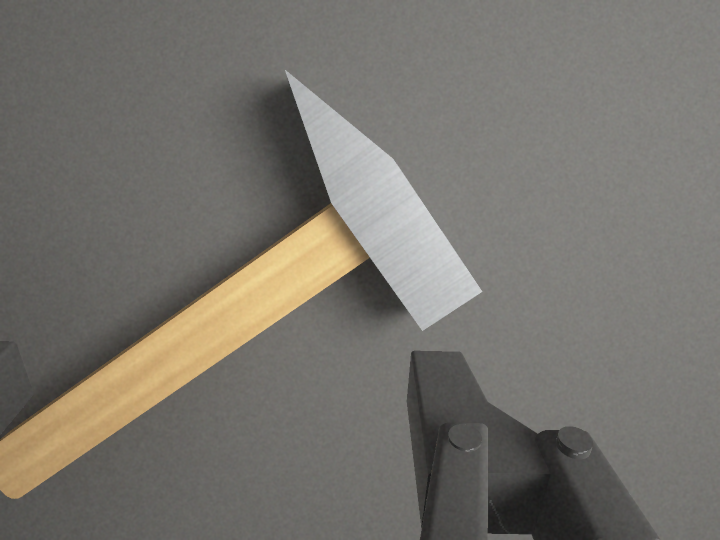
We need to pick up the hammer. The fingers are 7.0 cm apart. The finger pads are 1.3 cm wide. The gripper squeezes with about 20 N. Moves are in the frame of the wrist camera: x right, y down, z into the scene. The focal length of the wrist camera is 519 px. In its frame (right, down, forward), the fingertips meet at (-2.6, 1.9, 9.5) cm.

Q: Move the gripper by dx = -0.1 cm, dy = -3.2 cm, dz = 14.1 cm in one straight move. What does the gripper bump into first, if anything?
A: The hammer
